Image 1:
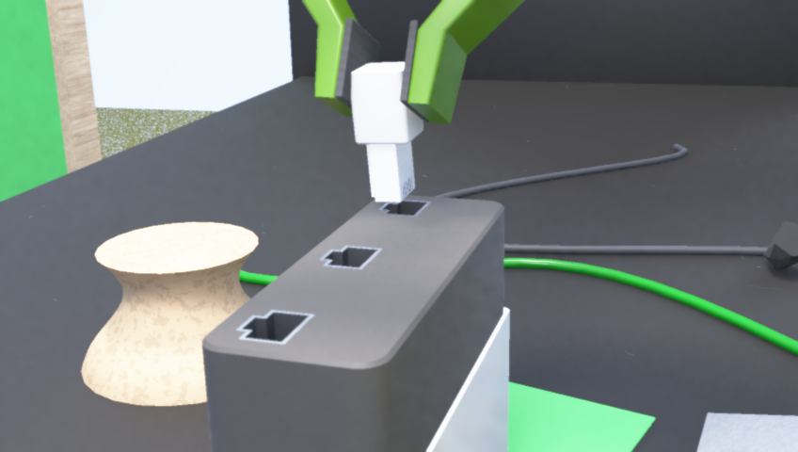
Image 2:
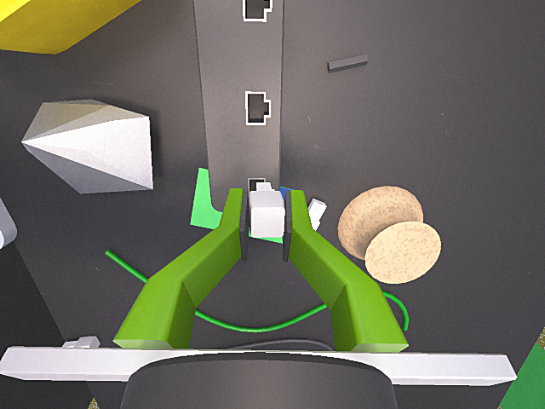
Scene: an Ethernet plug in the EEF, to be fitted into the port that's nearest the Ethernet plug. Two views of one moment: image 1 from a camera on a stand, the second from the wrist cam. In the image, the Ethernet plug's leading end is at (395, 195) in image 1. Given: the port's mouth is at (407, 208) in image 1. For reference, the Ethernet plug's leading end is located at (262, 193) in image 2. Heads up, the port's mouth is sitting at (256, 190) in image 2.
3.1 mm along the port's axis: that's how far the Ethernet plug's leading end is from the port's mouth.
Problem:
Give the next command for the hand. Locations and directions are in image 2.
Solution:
Swing the Ethernet plug's back end 3° left and 3° away from the camera, pivoting on its tip. Move the Ethernet plug 3.0 mm left. Then push it straight in.
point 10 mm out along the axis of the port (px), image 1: (406, 169)
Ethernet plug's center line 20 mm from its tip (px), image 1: (388, 117)
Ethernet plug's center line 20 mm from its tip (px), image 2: (265, 209)
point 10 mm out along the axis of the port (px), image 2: (256, 199)
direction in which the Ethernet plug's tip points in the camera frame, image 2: [-0.09, -0.38, 0.92]
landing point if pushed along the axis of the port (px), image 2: (262, 191)
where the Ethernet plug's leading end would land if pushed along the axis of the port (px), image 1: (396, 207)
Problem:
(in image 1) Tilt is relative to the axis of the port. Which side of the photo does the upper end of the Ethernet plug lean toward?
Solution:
The left.
